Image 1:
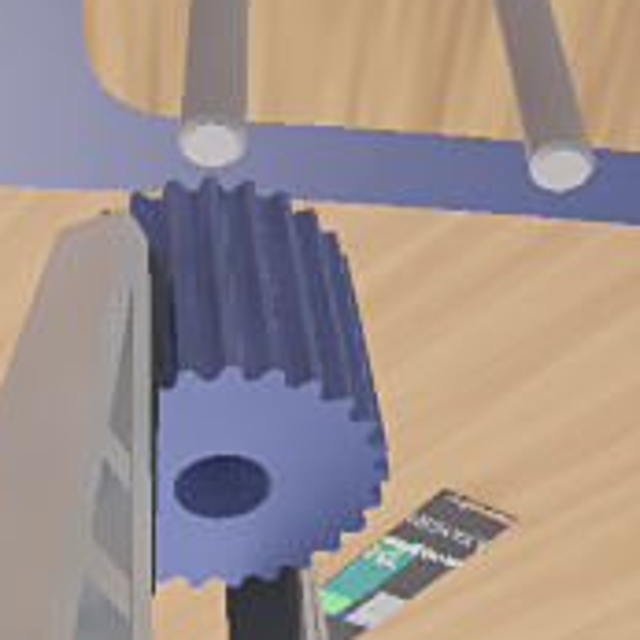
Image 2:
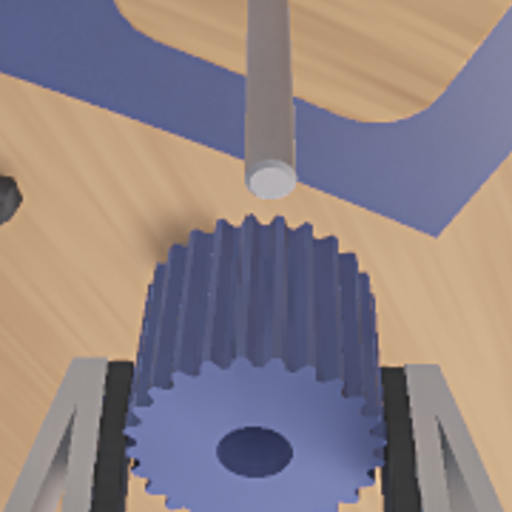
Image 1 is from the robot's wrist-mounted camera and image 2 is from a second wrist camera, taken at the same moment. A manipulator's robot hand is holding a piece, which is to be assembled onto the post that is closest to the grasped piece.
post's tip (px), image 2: [270, 183]
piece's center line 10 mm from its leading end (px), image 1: [213, 388]
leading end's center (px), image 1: [204, 295]

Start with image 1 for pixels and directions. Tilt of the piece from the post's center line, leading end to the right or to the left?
left

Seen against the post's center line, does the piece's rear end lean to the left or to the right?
right

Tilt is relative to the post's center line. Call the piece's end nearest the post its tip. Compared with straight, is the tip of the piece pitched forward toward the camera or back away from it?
The tip is pitched back away from the camera.

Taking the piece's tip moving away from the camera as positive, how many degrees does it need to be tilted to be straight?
-5°
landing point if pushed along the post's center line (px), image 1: [212, 134]
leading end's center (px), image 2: [260, 307]
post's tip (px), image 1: [212, 145]
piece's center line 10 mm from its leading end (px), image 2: [257, 377]
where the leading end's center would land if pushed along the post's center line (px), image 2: [260, 180]
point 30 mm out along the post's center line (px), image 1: [199, 413]

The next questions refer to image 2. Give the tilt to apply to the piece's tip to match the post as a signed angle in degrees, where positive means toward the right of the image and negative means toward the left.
-2°

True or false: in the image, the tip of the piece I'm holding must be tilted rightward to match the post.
False
